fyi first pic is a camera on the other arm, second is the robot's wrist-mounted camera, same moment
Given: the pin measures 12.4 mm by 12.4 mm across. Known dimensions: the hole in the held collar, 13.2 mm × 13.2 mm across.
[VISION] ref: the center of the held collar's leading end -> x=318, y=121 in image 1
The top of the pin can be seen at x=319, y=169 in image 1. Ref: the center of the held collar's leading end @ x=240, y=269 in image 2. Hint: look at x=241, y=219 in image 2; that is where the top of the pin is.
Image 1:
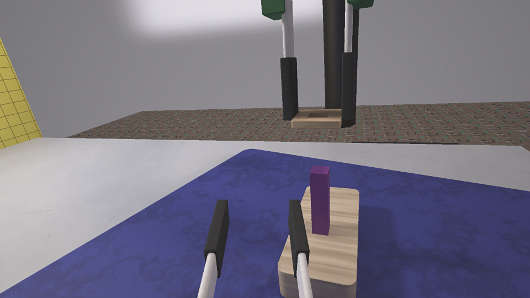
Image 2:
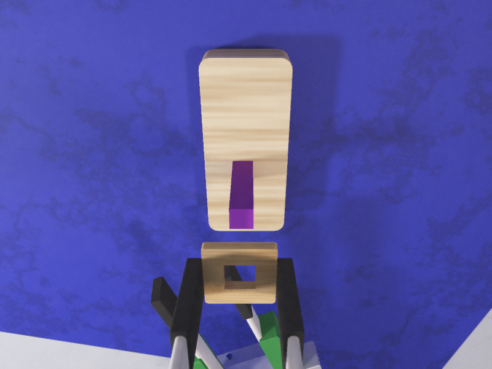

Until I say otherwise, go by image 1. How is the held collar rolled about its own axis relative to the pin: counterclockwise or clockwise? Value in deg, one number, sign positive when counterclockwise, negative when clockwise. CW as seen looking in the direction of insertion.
0.0

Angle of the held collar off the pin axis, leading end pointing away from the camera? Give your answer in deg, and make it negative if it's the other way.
-0.1

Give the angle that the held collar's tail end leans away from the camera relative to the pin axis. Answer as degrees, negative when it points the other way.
0.1
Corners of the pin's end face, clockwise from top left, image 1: x=312, y=165, x=329, y=166, x=327, y=174, x=309, y=173
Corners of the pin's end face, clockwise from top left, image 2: x=228, y=209, x=253, y=209, x=253, y=229, x=229, y=229
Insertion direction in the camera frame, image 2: [0.00, -0.51, 0.86]
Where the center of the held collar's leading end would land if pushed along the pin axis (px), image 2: x=241, y=219
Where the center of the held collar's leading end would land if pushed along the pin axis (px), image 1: x=319, y=170
